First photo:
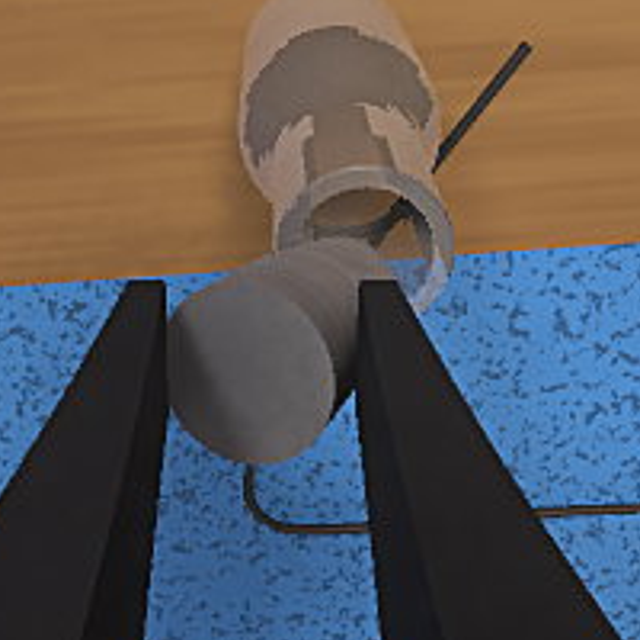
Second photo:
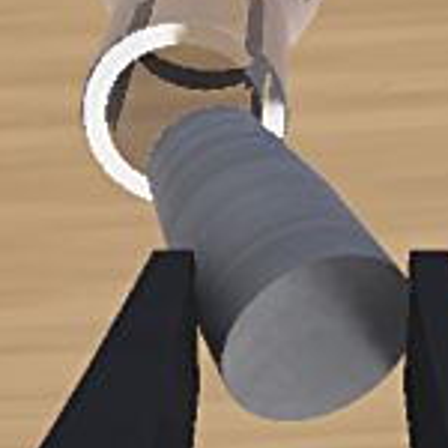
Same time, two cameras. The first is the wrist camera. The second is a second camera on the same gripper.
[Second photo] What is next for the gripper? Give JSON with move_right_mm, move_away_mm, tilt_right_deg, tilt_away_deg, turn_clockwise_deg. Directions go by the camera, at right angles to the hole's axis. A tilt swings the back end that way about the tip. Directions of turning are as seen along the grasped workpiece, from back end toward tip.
{"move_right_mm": -3.4, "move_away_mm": 0.8, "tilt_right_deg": -23, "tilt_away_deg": -3, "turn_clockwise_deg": 0}
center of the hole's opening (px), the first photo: x=365, y=253
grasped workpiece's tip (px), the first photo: x=342, y=292
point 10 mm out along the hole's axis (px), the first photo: x=371, y=285
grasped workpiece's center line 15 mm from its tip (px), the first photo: x=296, y=330
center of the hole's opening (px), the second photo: x=183, y=117
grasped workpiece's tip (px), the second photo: x=209, y=162
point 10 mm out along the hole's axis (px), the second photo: x=176, y=159
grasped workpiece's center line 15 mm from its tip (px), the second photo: x=262, y=248
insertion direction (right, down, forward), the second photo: [0.00, -0.45, 0.89]
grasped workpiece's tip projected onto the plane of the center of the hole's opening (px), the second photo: x=215, y=115
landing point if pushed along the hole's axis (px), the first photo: x=337, y=254
